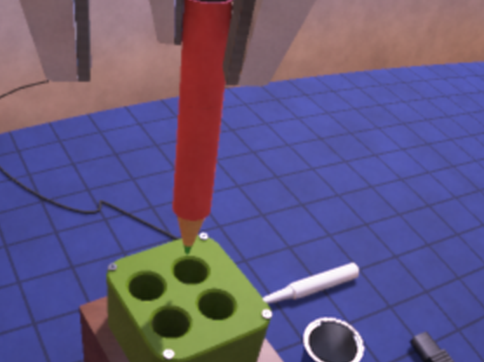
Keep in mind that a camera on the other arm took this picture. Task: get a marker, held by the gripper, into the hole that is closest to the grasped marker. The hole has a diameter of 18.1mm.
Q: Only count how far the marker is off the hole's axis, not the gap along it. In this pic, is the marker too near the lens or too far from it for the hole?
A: Too near
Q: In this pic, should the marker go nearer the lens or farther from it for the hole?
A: Farther
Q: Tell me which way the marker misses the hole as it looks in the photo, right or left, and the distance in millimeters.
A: Left, 2.7 millimeters
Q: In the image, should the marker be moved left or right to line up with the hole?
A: Right
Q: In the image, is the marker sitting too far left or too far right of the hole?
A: Left
